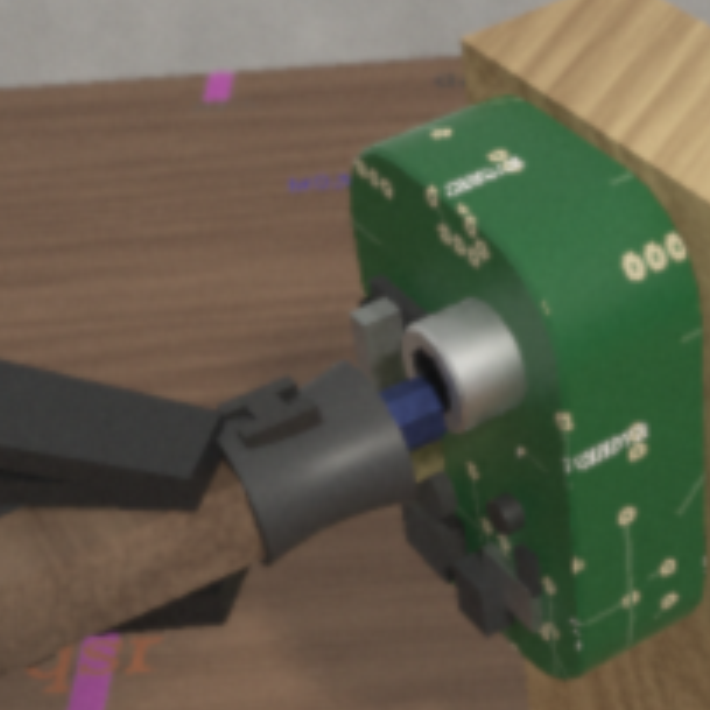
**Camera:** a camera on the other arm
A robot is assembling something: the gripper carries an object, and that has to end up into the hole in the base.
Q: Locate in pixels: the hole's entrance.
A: (431, 381)
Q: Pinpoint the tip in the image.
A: (431, 406)
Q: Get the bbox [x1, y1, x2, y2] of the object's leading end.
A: [416, 376, 447, 436]
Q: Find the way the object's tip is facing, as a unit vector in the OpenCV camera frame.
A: [0.86, -0.40, 0.31]
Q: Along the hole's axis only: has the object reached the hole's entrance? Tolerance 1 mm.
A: Yes
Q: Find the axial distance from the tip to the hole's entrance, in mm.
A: 0.8 mm
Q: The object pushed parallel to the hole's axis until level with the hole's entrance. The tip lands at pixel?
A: (439, 402)
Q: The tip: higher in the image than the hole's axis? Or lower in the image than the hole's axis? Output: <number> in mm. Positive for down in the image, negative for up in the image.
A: 2.2
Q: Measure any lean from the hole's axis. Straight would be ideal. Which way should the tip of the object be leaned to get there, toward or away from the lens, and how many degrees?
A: Away from the lens, 6°
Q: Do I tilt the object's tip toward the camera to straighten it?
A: No.
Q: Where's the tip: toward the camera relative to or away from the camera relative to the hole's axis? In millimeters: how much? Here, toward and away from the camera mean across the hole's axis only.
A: Away, 0.5 mm
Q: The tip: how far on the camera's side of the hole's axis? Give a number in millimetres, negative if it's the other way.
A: -0.5
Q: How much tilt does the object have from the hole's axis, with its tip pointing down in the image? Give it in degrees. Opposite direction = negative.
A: 1
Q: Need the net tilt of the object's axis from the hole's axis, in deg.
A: 6°
